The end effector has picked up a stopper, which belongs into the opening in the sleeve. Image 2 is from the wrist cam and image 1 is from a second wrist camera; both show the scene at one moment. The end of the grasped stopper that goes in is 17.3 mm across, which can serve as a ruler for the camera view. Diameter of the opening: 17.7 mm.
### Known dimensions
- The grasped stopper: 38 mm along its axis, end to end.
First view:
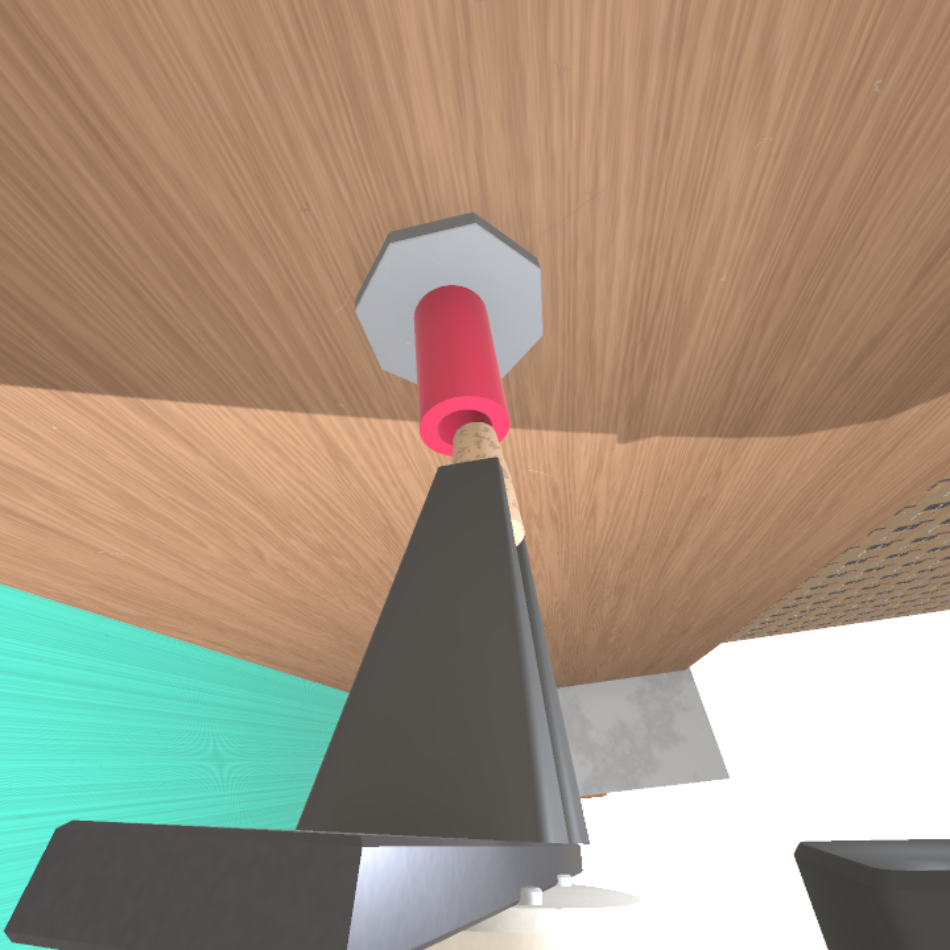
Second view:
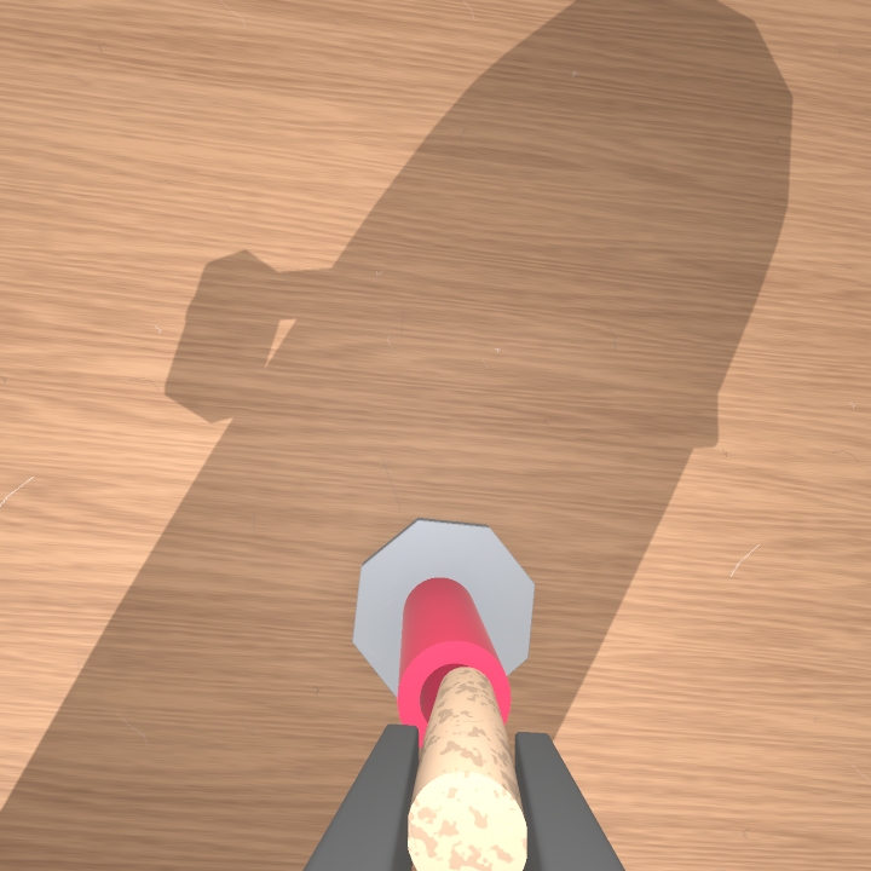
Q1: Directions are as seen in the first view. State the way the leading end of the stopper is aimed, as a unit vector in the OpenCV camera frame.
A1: [-0.09, -0.74, 0.66]
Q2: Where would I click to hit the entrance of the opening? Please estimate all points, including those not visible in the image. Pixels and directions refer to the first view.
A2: (464, 429)
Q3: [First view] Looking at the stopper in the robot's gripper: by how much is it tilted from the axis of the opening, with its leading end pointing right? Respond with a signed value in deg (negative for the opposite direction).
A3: 0
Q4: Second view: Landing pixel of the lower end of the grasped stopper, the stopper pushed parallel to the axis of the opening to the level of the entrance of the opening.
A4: (464, 689)
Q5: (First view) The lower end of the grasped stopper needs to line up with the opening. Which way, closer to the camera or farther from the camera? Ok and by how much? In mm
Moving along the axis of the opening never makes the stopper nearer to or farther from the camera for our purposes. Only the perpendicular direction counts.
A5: closer, 2.1 mm
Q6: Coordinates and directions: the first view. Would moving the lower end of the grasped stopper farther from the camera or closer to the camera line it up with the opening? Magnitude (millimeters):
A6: closer, 2.1 mm
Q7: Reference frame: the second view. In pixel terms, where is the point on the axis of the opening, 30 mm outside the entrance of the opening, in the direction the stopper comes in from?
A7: (472, 800)
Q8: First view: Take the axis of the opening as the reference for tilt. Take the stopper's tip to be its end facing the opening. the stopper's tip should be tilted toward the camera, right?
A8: yes
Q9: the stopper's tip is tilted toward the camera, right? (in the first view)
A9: no
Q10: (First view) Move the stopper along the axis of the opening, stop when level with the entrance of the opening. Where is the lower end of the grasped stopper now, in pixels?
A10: (474, 432)
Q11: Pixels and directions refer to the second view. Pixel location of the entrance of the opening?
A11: (454, 699)
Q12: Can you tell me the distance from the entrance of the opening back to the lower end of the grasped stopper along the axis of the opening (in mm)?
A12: 2.7 mm
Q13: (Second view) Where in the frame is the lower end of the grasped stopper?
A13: (466, 695)
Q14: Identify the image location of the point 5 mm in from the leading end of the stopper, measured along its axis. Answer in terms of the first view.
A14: (476, 449)
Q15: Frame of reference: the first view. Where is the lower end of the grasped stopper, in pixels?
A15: (474, 438)
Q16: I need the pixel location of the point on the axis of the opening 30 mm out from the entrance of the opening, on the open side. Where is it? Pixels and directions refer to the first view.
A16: (475, 510)
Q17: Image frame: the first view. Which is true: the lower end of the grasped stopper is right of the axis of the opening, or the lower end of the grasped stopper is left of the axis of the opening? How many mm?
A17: right, 2.8 mm
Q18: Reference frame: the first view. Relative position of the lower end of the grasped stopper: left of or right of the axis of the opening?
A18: right
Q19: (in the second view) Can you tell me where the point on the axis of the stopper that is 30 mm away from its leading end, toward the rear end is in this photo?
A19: (466, 793)
